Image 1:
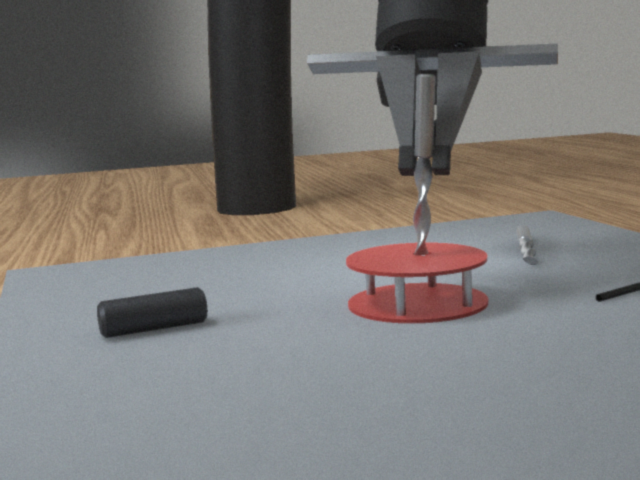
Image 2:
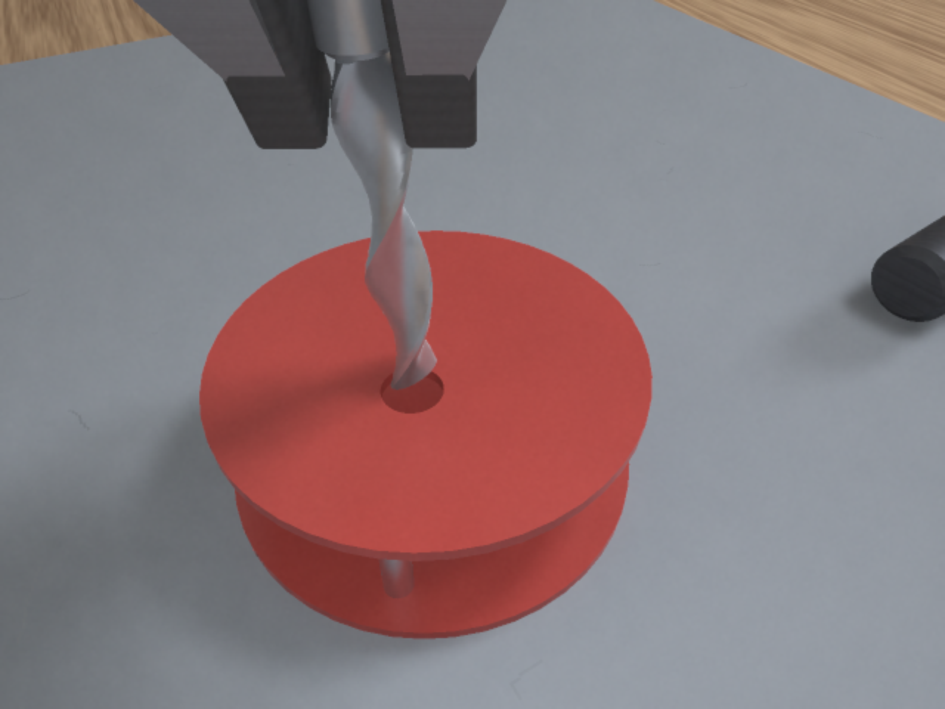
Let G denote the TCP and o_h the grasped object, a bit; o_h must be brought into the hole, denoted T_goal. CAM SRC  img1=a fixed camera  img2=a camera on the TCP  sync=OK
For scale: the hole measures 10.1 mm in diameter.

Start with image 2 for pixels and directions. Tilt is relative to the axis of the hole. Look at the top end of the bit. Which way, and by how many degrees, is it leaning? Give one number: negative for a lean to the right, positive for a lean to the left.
+3°
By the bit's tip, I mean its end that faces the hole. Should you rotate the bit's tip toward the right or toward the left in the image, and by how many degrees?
Toward the left, 3°
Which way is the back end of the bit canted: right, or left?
It's canted left.
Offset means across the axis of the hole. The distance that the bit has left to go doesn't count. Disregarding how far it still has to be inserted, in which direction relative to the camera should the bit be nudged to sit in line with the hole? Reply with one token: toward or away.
toward
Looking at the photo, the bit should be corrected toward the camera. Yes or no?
Yes
